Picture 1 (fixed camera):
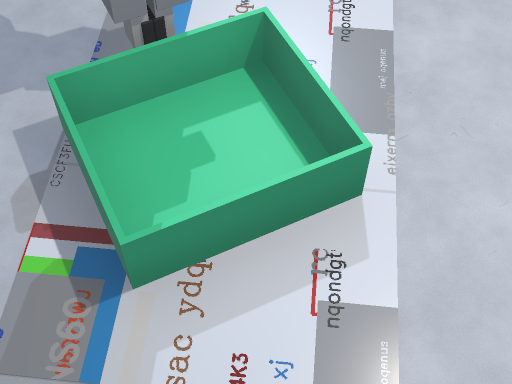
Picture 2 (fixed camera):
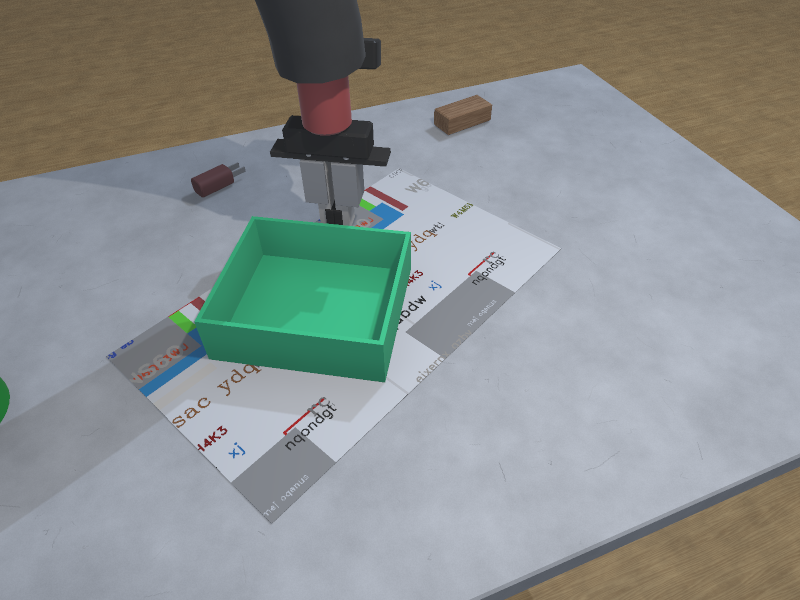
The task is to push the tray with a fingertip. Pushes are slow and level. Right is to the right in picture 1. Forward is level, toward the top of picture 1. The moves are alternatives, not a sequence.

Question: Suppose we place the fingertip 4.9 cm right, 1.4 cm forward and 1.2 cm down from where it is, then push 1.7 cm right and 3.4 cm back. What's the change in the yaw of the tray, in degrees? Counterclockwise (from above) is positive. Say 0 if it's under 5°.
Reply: -9

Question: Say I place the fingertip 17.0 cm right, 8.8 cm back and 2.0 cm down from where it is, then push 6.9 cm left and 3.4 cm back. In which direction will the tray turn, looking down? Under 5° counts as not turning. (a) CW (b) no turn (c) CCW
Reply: a

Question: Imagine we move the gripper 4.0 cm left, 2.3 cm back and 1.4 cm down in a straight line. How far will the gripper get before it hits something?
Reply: All the way
